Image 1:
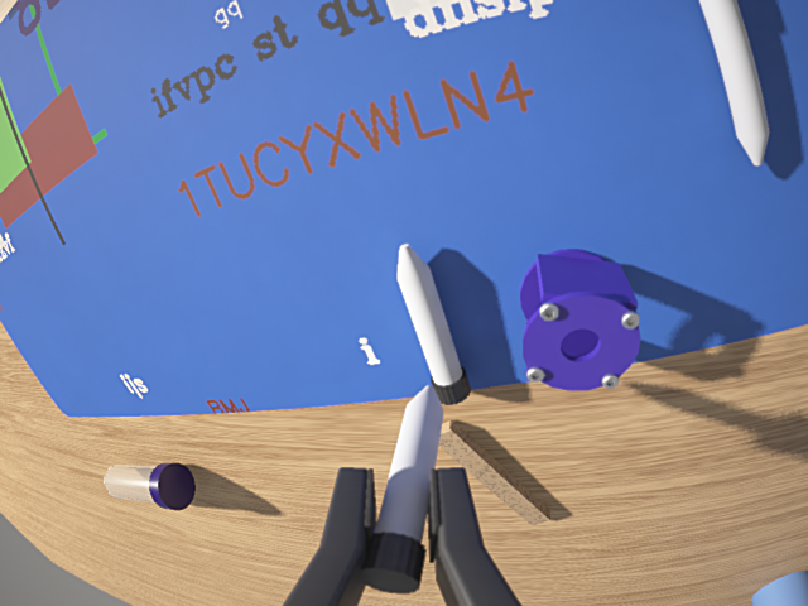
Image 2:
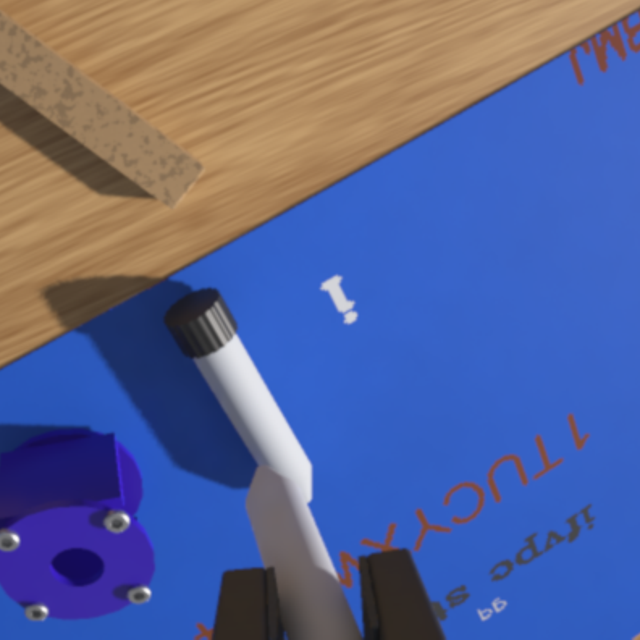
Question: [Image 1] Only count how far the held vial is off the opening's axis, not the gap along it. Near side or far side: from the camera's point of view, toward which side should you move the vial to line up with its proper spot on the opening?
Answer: Near side
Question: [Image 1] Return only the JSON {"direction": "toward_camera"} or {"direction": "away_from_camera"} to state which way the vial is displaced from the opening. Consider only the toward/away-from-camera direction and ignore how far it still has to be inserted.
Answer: {"direction": "away_from_camera"}
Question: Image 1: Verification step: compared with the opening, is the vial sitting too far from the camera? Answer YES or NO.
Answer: YES
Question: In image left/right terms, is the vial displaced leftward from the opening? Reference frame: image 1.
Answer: Yes
